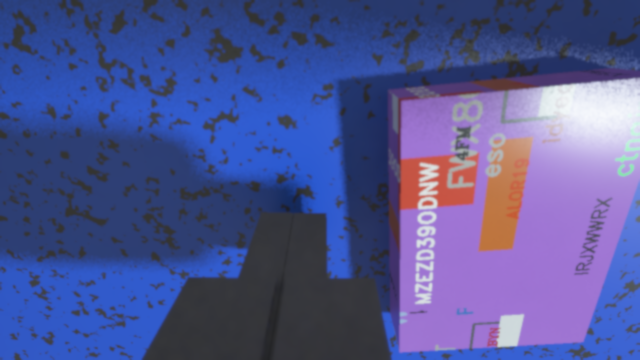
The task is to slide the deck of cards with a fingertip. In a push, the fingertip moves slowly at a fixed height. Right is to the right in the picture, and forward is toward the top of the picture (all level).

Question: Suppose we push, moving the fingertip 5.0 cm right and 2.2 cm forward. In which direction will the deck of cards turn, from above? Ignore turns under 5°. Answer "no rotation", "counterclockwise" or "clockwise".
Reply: clockwise

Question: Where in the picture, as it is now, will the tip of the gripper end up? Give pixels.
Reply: [447, 182]

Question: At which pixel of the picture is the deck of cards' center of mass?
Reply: [493, 226]
